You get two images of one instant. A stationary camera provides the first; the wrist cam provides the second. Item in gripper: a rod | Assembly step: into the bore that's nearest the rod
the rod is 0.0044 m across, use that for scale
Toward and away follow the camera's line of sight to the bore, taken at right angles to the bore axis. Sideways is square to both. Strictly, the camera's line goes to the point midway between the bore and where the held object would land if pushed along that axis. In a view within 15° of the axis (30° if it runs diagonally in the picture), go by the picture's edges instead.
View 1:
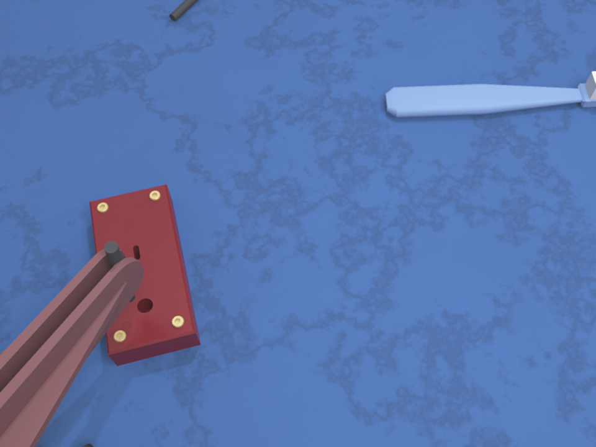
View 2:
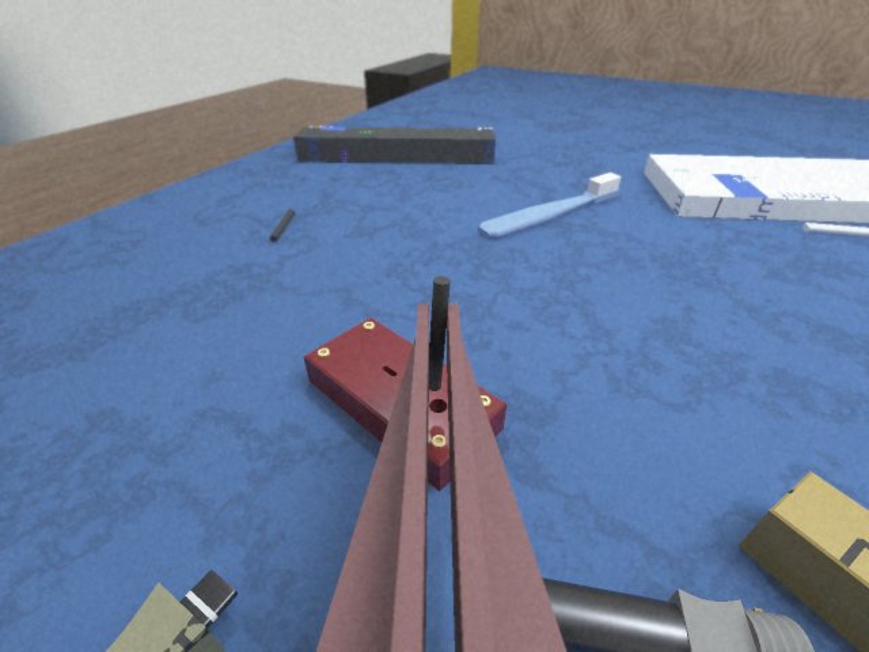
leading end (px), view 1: [129, 296]
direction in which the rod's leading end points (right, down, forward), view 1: [-0.06, 0.52, 0.85]
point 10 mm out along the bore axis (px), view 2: [438, 384]
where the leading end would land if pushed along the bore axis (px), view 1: [137, 309]
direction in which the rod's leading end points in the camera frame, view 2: [-0.06, 0.82, 0.57]
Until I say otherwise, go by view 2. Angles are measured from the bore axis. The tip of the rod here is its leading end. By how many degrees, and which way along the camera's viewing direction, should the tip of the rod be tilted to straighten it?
4° away from the camera
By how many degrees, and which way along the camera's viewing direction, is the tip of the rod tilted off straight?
4° toward the camera
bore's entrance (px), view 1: [145, 305]
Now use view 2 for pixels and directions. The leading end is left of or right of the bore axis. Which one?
left
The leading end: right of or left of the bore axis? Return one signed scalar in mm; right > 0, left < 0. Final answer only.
-1.4
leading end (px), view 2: [433, 386]
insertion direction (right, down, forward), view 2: [0.00, 0.78, 0.62]
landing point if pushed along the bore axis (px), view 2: [433, 412]
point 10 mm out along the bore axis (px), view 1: [138, 294]
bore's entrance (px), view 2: [438, 405]
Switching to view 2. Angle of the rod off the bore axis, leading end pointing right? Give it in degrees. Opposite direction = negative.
-3
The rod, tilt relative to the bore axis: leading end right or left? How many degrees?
left, 3°
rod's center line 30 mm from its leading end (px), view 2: [440, 301]
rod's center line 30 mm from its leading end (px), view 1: [114, 257]
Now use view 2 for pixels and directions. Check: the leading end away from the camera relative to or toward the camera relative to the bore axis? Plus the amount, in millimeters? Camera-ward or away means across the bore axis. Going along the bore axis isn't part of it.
toward, 3.0 mm
